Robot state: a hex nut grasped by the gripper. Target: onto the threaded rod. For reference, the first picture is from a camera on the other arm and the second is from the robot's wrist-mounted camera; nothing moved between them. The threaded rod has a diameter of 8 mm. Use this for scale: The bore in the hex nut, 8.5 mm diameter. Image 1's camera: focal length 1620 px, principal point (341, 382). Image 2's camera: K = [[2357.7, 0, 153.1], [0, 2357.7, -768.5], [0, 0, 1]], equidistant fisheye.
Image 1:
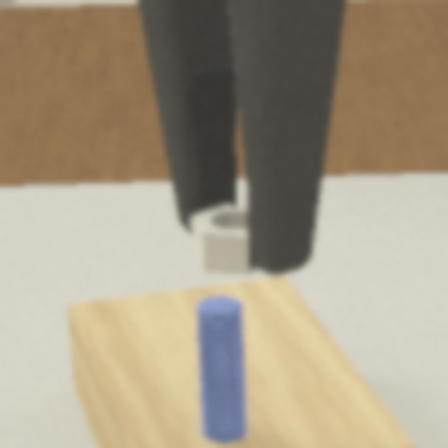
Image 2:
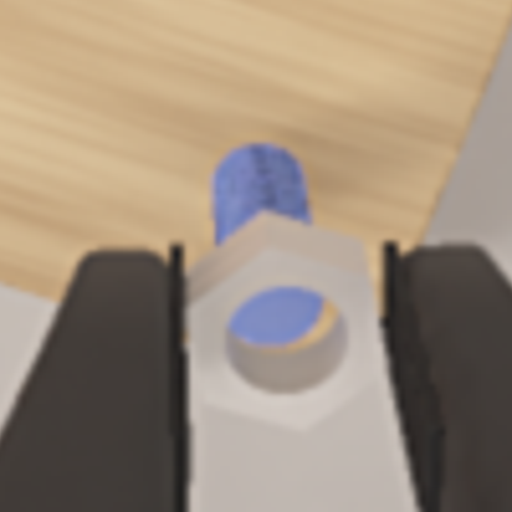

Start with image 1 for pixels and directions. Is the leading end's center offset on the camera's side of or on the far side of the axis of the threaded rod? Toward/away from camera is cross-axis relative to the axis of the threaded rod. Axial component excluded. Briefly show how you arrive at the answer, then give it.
Image 1: leading end at (236, 259), threaded rod at (219, 304)
Image 2: leading end at (281, 300), threaded rod at (271, 302)
Let g be the gap along the axis, d the offset away from image 1's camera, and s the offset to the right in image 1
s ≈ 3.1 mm
In image 1 it looks 7.1 mm out along the axis: 0.92 g + 0.39 d = 7.1
In image 2 it looks 0.7 mm across the axis (right is positive): -0.77 d + 0.64 s = 0.7
Solving: g = 7.0 mm, d = 1.7 mm
=> Far side
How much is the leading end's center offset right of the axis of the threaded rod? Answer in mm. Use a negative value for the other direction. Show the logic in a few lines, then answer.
Leading end at (236, 259), threaded rod at (219, 304)
Gap along the axis ≈ 7.0 mm
Pushed straight on, it lands at (238, 299)
Its miss has a component of 19.1 px right
Scale that way ≈ 6.08 px/mm
Offset = 19.1 / 6.08 = 3.1 mm
=> 3.1
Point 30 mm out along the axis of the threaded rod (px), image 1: (212, 126)
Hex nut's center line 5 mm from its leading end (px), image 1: (235, 230)
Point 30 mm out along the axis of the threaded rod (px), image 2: (295, 500)
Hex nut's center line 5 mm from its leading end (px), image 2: (285, 329)
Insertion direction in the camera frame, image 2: [0.00, 0.01, 1.00]
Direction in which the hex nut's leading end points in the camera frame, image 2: [0.00, 0.01, 1.00]
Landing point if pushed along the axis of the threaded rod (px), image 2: (276, 260)
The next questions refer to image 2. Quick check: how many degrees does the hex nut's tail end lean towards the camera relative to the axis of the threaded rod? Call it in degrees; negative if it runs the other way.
0
